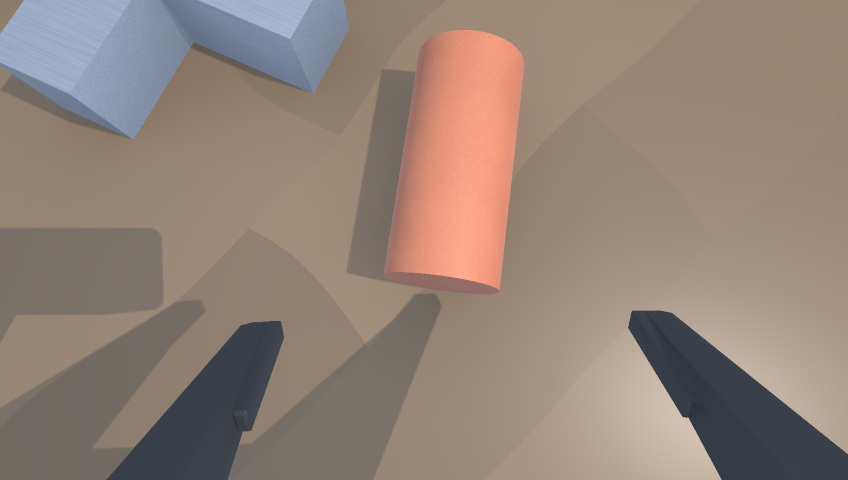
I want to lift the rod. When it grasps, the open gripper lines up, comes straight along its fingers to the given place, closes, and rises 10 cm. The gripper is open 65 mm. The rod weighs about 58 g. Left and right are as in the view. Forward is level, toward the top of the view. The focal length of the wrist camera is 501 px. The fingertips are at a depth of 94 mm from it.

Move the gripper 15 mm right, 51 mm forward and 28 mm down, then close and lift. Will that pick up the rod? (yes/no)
no
